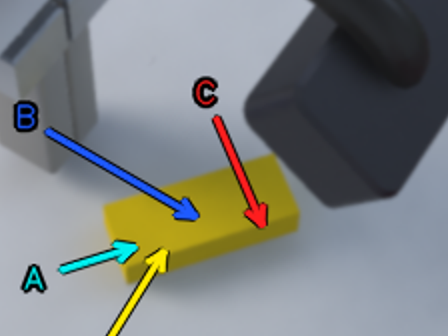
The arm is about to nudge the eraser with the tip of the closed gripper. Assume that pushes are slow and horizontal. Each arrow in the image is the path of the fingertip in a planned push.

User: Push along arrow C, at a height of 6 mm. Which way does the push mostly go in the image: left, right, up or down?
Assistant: down

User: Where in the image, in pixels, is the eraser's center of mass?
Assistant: (201, 218)

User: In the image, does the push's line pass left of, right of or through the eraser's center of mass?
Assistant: Right of it

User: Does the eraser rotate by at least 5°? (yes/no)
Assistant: yes
